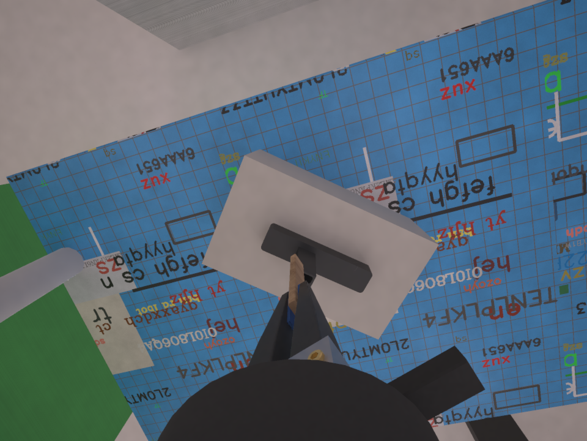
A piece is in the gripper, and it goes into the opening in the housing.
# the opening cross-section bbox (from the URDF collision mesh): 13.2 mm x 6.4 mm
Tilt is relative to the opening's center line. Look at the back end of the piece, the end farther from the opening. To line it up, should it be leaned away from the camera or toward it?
Away
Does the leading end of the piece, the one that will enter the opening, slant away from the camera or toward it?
away
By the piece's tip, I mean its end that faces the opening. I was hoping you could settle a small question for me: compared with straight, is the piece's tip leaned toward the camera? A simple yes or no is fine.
No
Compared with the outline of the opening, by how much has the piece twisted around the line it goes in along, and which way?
Clockwise, 32°.
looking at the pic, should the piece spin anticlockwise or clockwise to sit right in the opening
anticlockwise
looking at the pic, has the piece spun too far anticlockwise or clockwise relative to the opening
clockwise
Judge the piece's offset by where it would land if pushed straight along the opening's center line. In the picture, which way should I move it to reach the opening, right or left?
right
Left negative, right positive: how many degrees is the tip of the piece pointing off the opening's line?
-2°
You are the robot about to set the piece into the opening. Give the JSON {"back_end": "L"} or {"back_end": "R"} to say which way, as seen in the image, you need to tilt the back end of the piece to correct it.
{"back_end": "L"}
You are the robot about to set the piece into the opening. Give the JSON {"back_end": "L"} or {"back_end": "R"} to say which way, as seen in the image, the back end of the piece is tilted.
{"back_end": "R"}
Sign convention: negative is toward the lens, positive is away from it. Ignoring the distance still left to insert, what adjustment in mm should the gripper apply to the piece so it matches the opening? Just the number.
13
